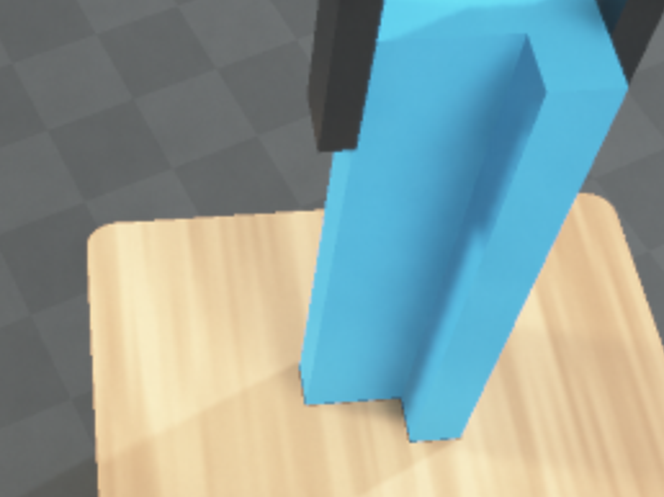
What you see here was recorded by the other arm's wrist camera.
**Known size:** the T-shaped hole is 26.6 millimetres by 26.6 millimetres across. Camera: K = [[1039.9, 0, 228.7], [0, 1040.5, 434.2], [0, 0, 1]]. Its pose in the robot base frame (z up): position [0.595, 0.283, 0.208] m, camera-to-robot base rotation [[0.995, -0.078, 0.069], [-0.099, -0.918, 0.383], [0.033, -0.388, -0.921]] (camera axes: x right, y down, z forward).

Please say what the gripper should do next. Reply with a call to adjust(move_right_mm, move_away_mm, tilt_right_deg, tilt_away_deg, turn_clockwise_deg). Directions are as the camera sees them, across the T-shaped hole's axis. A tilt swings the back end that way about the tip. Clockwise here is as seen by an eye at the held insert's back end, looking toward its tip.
adjust(-0.1, 0.2, 0, 0, 0)
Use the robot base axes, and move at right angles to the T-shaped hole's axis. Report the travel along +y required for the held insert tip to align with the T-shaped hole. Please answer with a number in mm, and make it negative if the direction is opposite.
0.2
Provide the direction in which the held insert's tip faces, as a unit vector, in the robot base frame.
[0.00, -0.09, -1.00]
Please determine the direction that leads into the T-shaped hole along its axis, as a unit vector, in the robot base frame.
[0.00, -0.09, -1.00]
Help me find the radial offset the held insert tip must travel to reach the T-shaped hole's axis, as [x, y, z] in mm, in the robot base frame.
[0.0, 0.2, 0.0]
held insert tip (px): [374, 379]
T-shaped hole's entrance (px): [374, 379]
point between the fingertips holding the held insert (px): [452, 121]
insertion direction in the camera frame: [-0.02, 0.46, 0.89]
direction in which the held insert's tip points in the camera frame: [-0.02, 0.46, 0.89]
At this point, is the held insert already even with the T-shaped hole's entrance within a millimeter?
yes
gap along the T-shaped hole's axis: 0.1 mm
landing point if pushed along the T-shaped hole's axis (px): [374, 379]
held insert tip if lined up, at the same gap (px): [374, 378]
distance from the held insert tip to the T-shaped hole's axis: 0.2 mm
